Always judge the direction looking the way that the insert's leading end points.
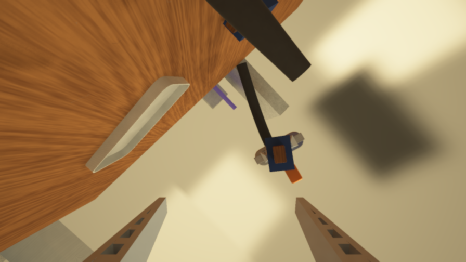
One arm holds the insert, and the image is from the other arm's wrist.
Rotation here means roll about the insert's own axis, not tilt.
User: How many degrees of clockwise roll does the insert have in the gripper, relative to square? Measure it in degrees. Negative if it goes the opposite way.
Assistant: -21
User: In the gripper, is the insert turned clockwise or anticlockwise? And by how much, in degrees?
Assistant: Anticlockwise, 21 degrees
